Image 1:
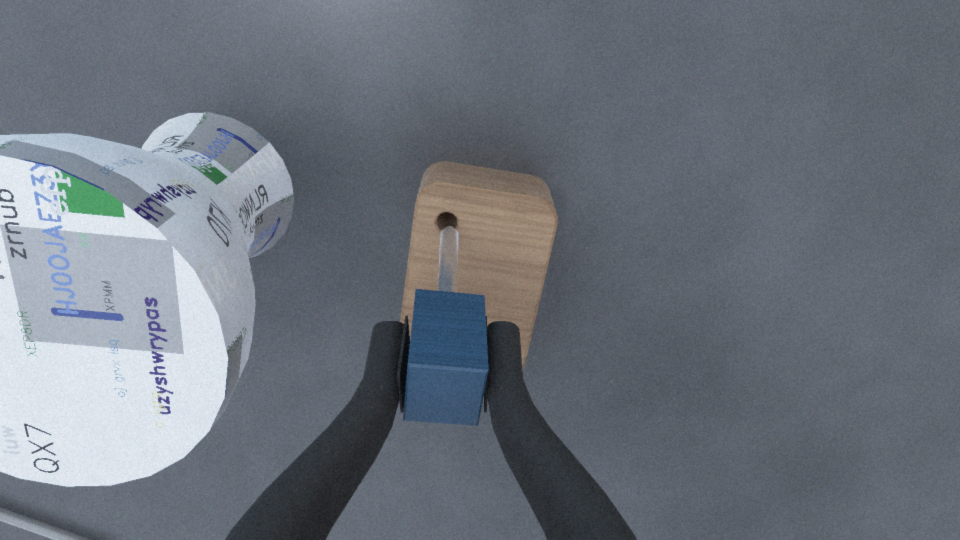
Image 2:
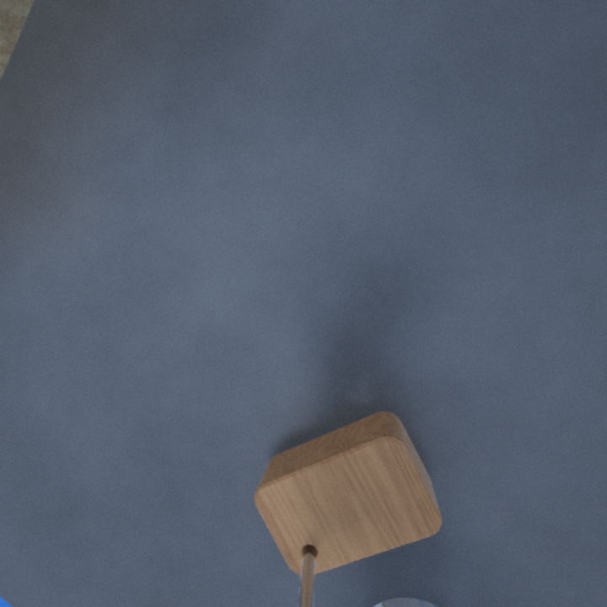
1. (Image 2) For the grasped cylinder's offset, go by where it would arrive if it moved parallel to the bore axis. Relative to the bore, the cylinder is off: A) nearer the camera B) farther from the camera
A
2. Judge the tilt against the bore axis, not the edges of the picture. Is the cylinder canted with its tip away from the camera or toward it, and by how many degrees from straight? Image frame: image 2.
Tip away from the camera, 7°
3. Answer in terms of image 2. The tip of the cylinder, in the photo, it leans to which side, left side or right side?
left
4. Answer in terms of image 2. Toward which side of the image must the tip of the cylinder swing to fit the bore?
Right
